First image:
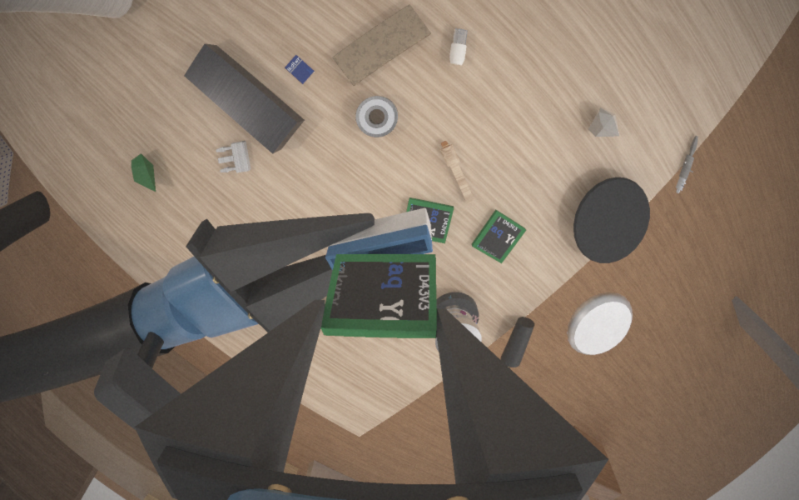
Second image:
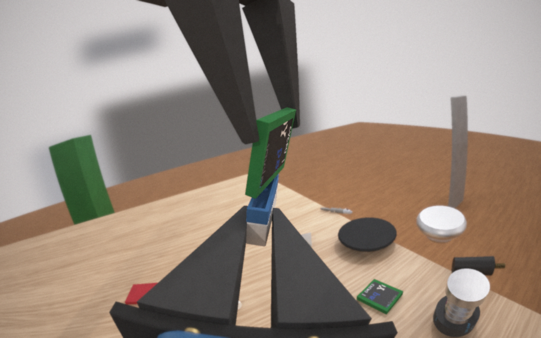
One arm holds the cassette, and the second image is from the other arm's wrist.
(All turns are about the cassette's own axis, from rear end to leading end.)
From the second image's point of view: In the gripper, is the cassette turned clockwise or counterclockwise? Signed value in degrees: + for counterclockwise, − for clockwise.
+8
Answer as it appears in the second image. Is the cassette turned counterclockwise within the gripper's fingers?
yes
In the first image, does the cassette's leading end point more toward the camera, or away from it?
away
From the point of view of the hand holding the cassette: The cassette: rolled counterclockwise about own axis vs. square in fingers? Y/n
yes
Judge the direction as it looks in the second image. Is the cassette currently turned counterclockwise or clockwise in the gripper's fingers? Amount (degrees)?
counterclockwise, 8°
